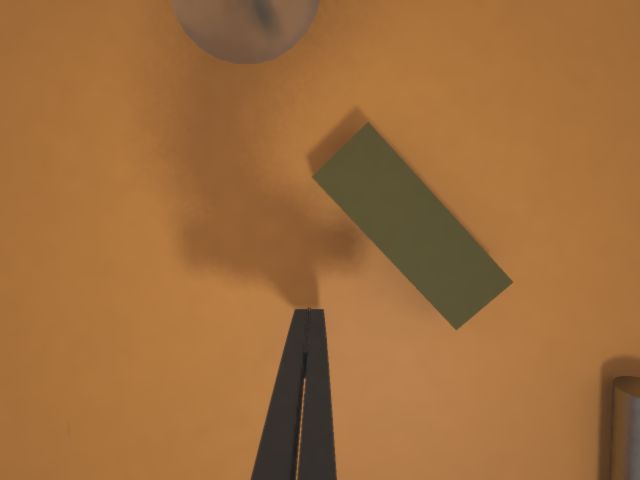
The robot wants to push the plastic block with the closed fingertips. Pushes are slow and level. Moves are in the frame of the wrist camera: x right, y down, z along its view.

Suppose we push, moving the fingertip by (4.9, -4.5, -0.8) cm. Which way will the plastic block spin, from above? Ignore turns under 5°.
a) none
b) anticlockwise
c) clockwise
a

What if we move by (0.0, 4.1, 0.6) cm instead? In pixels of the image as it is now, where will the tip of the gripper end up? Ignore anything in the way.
(310, 392)

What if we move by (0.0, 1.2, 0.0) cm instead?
(309, 341)
